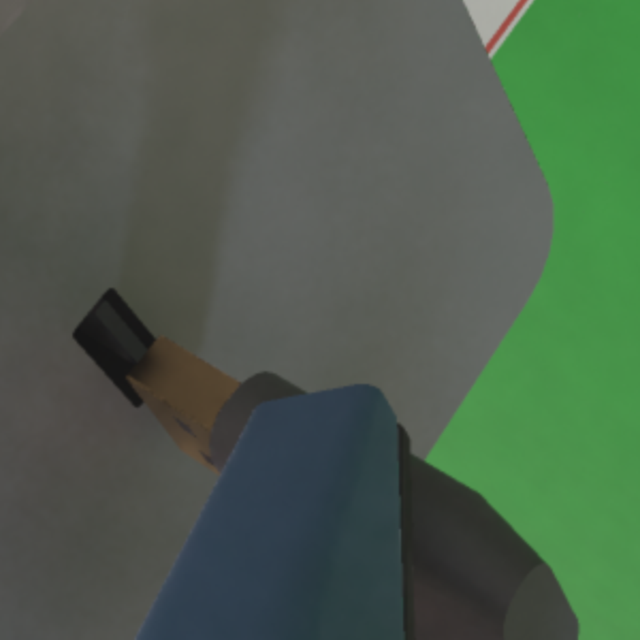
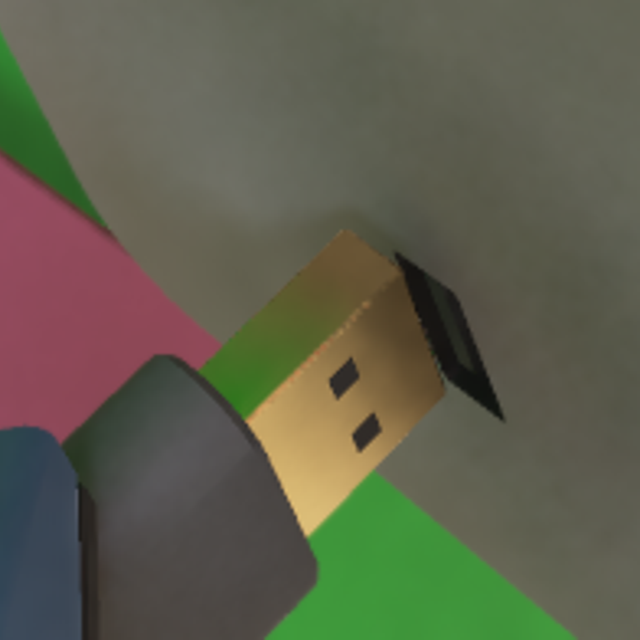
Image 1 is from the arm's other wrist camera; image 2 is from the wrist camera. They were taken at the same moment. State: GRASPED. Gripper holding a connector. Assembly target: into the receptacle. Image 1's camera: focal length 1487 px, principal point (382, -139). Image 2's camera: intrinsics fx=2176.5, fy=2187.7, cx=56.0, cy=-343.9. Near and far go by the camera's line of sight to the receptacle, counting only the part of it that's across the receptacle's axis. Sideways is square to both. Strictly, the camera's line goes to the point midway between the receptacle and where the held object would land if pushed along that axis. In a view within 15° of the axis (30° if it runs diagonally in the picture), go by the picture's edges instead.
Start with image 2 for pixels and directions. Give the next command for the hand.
Twist the connector 3° anticlockwise, as seen from its back end. Move the connector 3.0 mm to the right and 4.5 mm further from the camera. Then push it straight in.
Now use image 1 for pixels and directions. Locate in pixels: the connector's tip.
(170, 392)
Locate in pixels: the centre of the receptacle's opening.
(124, 348)
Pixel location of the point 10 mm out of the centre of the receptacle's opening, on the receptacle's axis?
(204, 398)
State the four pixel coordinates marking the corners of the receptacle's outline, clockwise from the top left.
(111, 284), (175, 361), (137, 410), (70, 334)
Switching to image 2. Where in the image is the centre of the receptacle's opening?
(450, 337)
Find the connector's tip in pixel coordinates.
(398, 310)
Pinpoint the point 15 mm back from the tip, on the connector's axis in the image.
(203, 504)
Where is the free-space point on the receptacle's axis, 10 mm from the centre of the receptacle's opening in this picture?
(328, 462)
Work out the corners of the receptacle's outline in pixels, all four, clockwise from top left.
(391, 247), (456, 294), (507, 425), (444, 377)
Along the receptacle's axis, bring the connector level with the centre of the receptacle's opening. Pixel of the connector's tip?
(427, 280)
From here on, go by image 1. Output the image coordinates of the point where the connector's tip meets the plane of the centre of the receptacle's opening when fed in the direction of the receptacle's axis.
(152, 381)
